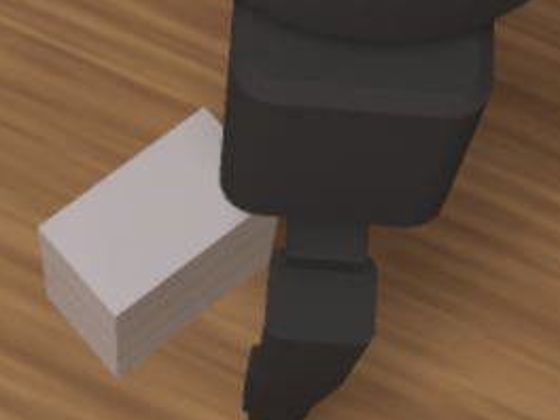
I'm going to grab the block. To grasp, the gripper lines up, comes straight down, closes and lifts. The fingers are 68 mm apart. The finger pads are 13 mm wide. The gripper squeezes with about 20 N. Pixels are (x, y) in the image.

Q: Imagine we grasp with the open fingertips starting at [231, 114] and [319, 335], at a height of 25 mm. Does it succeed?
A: No
